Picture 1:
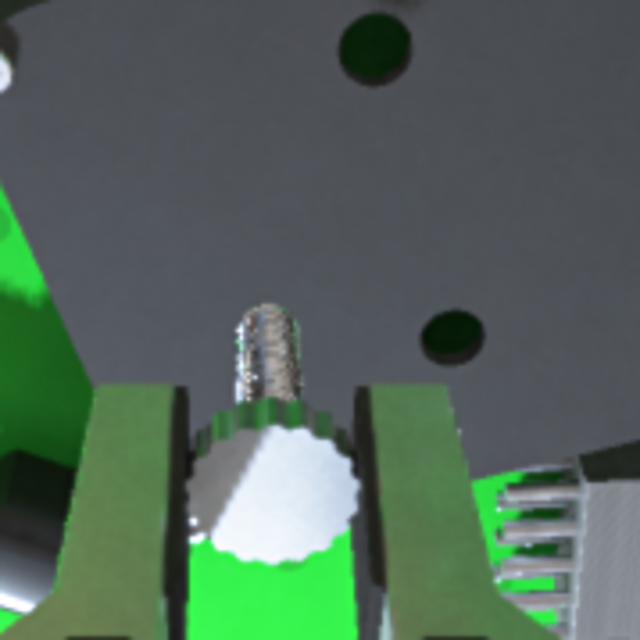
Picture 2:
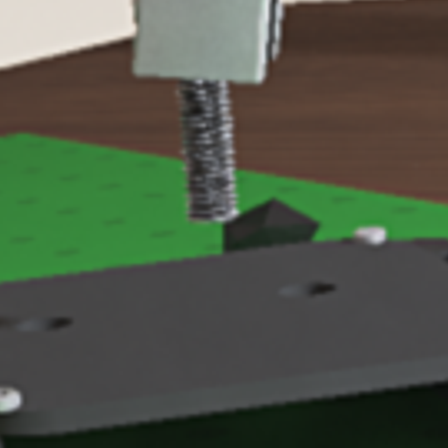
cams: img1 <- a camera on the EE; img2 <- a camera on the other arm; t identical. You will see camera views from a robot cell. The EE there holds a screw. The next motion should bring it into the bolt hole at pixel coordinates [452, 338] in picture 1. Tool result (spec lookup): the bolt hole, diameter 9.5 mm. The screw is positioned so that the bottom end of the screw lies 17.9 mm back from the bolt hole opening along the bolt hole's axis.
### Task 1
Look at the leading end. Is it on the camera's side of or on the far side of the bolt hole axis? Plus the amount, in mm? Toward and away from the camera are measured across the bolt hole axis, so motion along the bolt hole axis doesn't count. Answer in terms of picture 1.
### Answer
16.2 mm to the camera's side
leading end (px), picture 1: (268, 329)
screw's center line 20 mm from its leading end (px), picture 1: (270, 417)
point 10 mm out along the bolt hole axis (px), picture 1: (461, 375)
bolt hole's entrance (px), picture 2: (307, 289)
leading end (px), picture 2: (212, 218)
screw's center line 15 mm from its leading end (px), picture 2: (205, 119)
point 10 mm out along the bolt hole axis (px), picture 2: (303, 229)
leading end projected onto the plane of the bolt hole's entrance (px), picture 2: (221, 333)
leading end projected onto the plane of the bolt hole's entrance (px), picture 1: (266, 264)
